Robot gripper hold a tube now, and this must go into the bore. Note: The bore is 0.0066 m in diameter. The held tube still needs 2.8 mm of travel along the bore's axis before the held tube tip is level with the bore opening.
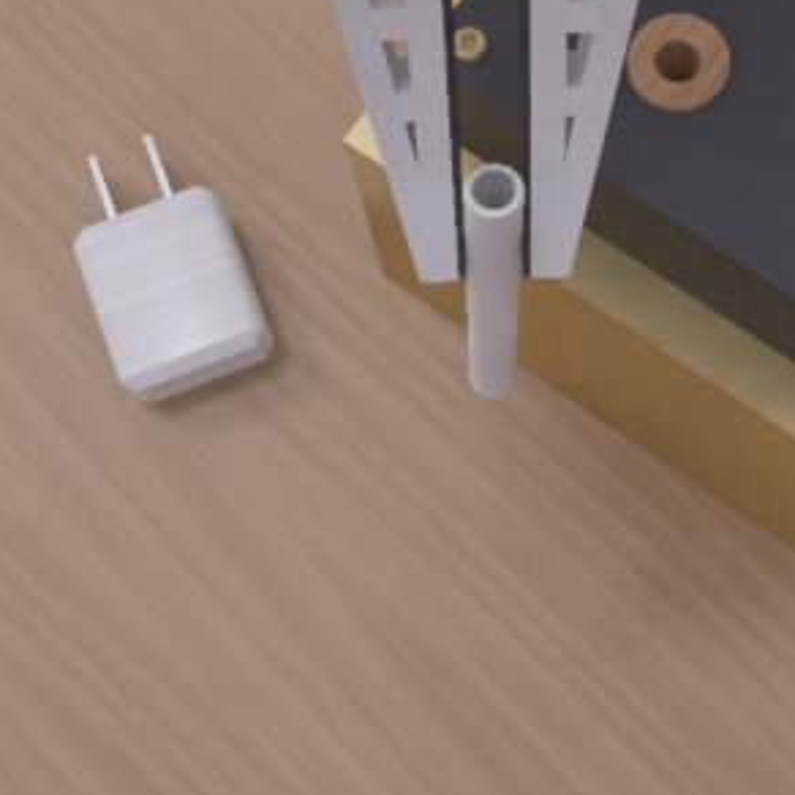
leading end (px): (492,377)
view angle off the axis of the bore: 26°
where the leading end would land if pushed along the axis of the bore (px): (492,381)
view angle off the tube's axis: 20°
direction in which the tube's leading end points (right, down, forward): [0.03, 0.33, 0.94]
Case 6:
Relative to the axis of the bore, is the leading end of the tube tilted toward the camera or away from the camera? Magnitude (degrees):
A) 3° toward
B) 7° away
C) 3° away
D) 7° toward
D
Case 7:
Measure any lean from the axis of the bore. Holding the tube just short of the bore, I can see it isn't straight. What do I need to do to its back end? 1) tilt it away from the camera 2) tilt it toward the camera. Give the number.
2
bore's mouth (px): (678,60)
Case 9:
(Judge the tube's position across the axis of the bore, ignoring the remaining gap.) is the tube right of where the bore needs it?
no
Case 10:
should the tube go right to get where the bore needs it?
yes
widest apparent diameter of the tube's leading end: 45 px
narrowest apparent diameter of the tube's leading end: 42 px
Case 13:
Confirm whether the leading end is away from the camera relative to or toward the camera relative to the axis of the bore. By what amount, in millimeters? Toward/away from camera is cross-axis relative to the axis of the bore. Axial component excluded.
toward, 51.8 mm
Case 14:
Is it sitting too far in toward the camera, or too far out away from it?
Too far in toward the camera
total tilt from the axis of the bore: 7°
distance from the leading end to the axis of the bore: 55.1 mm
